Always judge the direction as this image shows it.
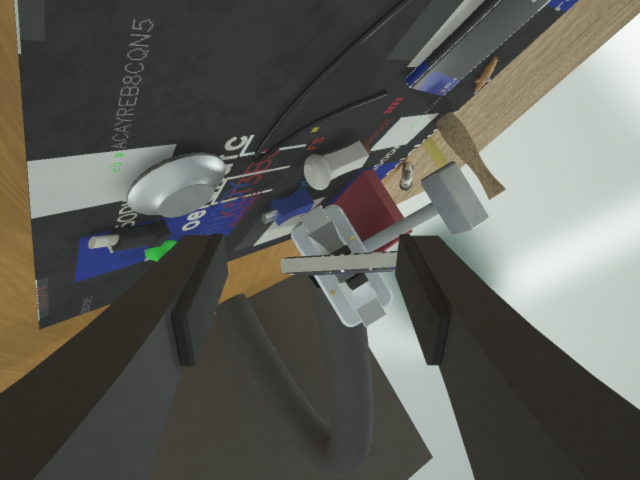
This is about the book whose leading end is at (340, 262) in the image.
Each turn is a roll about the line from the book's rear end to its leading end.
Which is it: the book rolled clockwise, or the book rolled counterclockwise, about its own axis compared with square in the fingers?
Clockwise
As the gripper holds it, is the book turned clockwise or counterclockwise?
Clockwise
